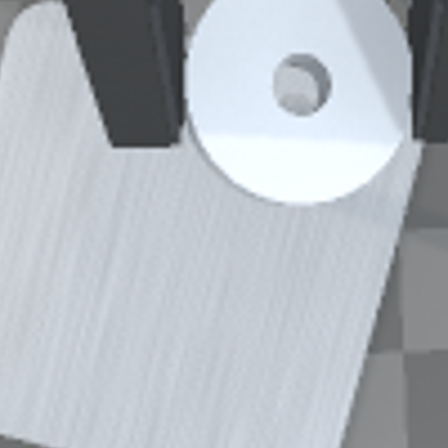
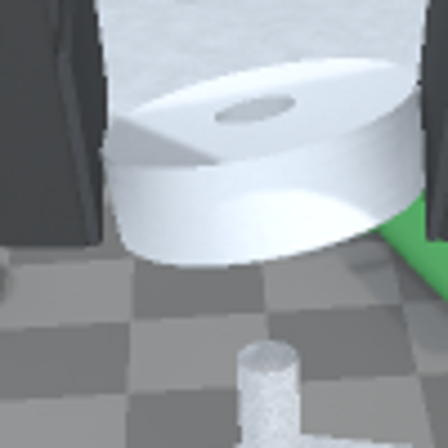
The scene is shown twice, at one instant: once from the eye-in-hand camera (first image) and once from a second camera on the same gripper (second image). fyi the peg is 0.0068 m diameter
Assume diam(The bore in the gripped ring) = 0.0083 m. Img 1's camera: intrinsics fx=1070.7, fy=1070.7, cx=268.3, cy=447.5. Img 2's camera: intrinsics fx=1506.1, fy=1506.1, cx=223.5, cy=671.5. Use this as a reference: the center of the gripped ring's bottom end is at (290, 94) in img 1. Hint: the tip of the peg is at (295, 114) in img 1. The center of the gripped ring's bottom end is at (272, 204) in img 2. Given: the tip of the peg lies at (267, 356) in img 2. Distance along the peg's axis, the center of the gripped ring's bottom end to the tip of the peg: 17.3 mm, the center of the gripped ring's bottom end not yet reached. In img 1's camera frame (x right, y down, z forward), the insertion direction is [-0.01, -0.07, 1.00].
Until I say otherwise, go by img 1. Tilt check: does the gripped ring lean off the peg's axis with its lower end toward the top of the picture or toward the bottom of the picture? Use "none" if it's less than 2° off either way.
up

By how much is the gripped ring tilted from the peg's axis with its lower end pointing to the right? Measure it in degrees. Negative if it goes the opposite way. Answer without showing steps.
-8

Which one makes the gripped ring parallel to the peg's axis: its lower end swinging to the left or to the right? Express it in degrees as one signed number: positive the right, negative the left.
8

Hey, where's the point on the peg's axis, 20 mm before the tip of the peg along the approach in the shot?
(299, 81)

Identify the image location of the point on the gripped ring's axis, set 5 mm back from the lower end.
(295, 89)

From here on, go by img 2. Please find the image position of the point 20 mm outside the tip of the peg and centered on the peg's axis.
(259, 185)

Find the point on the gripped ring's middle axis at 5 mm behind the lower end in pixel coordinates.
(263, 157)

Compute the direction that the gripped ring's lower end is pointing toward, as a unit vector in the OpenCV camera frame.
[0.20, 0.80, 0.57]

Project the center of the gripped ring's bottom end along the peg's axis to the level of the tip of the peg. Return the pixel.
(278, 351)

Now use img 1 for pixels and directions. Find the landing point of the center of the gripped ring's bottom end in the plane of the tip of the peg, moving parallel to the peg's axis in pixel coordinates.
(287, 121)
